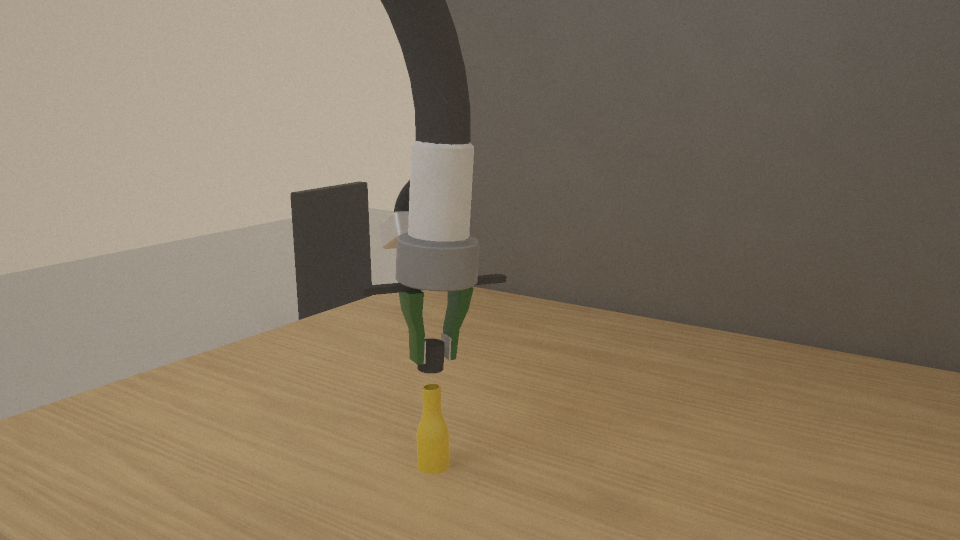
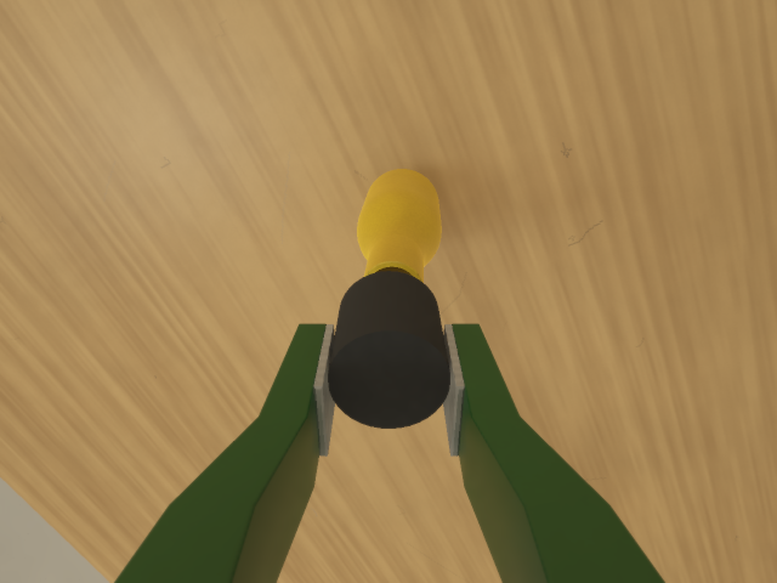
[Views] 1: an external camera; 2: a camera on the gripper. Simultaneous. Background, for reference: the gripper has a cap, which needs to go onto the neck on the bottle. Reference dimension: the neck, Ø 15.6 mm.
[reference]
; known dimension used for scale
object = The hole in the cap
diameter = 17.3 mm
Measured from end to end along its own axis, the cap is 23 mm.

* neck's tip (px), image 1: (431, 386)
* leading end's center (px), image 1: (430, 368)
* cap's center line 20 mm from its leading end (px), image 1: (431, 346)
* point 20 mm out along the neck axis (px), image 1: (431, 364)
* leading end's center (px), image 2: (389, 315)
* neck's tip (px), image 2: (392, 290)
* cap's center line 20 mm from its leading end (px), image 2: (389, 371)
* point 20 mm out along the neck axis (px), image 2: (387, 331)
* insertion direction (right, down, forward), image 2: [0.06, -0.44, 0.90]
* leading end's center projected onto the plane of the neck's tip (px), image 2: (392, 284)
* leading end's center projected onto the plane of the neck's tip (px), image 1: (430, 386)

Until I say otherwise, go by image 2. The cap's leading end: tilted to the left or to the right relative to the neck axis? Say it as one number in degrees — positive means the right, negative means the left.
-3

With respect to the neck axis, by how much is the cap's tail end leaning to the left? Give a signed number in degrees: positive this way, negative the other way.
-3

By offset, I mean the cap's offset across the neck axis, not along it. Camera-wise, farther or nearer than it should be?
Nearer

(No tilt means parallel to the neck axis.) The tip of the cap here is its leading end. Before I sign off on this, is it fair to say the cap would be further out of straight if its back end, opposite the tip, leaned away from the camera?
Yes

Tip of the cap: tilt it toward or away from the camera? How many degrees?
Away, 2°
